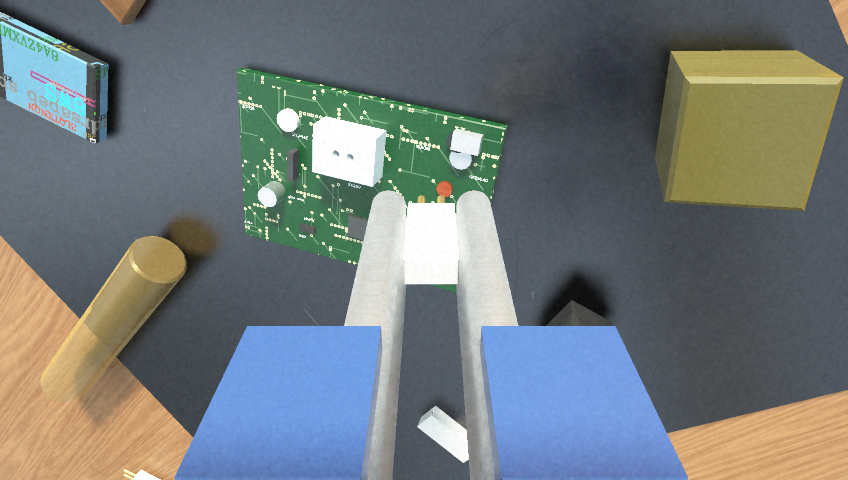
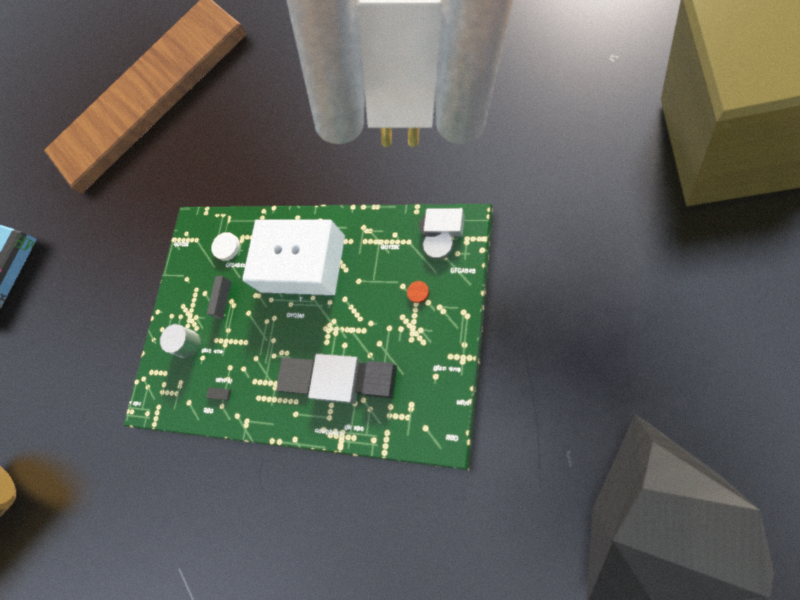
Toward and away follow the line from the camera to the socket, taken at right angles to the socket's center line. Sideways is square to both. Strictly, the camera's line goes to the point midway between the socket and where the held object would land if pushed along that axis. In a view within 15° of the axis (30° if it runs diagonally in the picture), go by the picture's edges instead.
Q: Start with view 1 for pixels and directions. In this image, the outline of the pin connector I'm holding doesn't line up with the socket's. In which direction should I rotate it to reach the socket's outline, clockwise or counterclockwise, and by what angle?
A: Clockwise, 7.7°.

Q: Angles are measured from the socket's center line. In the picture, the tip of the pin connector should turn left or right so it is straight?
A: right

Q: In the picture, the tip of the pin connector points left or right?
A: left

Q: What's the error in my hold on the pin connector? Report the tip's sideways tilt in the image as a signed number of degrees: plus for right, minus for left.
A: -16.1°

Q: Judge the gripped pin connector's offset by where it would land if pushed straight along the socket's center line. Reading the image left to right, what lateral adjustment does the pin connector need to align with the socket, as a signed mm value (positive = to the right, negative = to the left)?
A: -39.9 mm

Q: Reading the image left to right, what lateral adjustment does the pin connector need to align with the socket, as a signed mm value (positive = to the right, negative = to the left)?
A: -39.9 mm

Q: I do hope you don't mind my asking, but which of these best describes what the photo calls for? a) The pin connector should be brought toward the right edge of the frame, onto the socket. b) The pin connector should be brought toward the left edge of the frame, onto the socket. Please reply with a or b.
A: b
